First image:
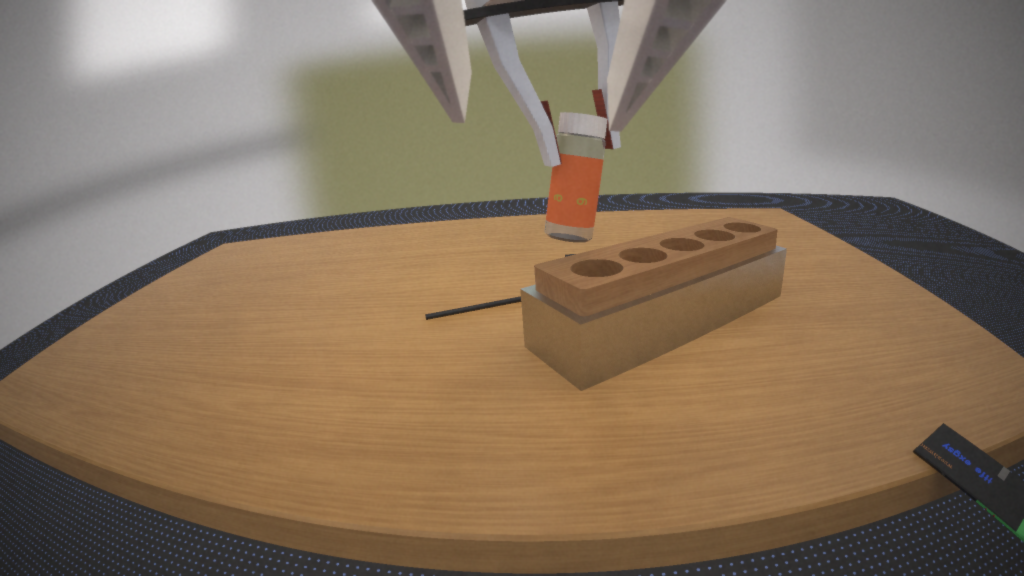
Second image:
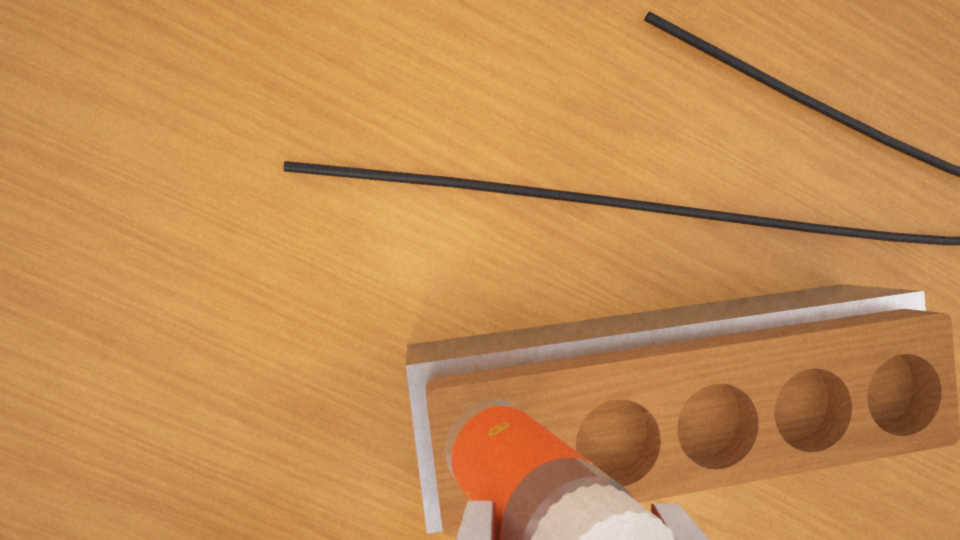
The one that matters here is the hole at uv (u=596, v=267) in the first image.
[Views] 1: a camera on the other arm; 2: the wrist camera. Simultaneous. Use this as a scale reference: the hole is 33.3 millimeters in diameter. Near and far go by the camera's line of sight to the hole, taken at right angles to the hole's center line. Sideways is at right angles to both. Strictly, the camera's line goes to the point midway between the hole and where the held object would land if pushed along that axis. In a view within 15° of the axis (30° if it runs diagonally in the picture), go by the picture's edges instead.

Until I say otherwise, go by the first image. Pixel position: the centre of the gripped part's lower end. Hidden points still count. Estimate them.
(567, 237)

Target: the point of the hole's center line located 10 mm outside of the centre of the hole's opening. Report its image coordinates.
(596, 252)

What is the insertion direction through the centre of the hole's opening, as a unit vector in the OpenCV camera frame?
[0.08, 0.92, 0.37]

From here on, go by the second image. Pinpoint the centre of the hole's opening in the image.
(514, 461)

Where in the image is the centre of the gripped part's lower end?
(488, 443)

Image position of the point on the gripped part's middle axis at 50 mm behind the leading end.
(558, 518)

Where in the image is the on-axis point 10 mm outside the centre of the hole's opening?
(519, 472)

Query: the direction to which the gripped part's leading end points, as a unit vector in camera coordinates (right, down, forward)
[-0.32, -0.04, 0.95]

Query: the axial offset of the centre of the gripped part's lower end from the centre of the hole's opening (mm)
18 mm

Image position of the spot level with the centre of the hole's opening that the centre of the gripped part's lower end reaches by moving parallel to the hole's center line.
(480, 424)

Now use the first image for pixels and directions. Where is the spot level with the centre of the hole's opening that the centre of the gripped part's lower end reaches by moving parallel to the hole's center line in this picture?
(568, 265)

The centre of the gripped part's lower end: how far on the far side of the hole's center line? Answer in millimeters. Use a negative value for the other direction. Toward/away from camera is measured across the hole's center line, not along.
6

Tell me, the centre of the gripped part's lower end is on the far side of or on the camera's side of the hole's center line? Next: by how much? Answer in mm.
Far side, 6 mm

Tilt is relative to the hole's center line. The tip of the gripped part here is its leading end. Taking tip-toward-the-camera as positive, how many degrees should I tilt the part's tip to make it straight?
-5 degrees

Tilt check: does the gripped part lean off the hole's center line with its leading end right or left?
Left

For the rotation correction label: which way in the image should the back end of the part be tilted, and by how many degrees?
Left, 10°
